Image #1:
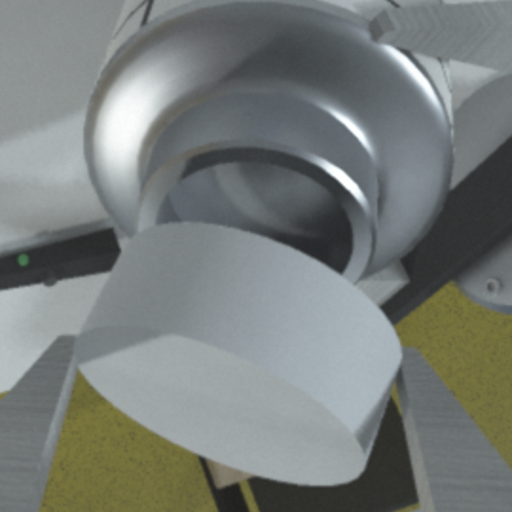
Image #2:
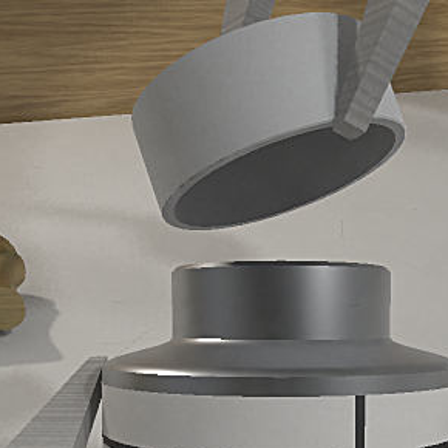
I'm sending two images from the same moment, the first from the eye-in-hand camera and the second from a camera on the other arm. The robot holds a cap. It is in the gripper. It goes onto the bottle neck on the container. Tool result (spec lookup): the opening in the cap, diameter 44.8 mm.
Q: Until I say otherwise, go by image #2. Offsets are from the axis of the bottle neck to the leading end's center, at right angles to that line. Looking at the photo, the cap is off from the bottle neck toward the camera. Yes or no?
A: Yes
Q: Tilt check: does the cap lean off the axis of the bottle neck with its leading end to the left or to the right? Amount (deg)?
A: 19° right
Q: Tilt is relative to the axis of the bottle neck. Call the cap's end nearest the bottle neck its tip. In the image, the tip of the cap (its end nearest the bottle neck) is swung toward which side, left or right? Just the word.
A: right
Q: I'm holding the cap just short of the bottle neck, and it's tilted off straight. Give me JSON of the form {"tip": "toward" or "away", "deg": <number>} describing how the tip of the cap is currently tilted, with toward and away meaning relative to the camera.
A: {"tip": "toward", "deg": 7}
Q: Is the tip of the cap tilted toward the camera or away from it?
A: toward
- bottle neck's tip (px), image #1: [253, 240]
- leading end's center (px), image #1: [257, 315]
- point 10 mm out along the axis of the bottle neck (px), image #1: [247, 281]
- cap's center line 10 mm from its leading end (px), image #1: [235, 366]
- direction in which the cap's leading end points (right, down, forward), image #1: [0.38, -0.84, 0.40]
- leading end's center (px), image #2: [284, 180]
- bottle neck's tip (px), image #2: [281, 268]
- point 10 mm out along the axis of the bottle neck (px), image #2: [281, 217]
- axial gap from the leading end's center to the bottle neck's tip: 17 mm
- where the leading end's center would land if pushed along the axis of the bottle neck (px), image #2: [284, 268]
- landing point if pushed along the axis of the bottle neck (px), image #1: [267, 244]
